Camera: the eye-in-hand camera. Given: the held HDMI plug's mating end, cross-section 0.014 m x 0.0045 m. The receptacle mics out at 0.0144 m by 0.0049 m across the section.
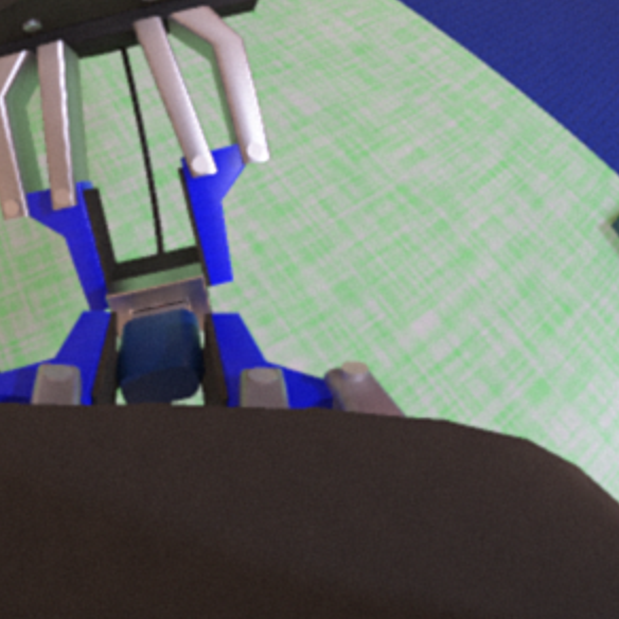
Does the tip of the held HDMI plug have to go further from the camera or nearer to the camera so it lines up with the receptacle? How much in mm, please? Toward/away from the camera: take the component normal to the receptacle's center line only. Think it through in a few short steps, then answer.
Leading end at [161, 315], receptacle at [161, 313]
Gap along the axis ≈ 0.8 mm
Pushed straight in, it lands at [161, 313]
Its miss has a component of 0.0 px nearer to the camera
Scale that way ≈ 3.48 px/mm
Offset = 0.0 / 3.48 = 0.0 mm
Answer: 0.0 mm
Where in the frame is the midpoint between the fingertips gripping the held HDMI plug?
[160, 351]
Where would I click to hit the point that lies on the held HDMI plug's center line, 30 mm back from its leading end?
[159, 374]
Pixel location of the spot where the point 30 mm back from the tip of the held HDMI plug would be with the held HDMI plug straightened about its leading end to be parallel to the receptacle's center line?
[160, 374]
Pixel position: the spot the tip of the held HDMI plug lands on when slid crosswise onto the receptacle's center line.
[161, 315]
